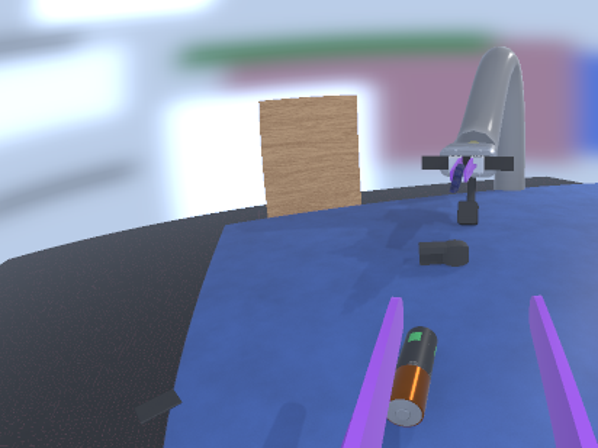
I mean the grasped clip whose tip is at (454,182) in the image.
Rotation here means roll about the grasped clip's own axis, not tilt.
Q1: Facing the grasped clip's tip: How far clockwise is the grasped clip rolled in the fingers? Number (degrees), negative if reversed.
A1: 15

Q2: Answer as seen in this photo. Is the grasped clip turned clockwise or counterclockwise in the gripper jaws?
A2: clockwise

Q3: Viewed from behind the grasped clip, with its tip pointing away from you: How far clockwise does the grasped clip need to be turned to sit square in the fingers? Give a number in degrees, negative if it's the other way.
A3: 15

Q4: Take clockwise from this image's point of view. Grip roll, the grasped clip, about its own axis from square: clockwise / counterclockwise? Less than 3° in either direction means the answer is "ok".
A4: clockwise
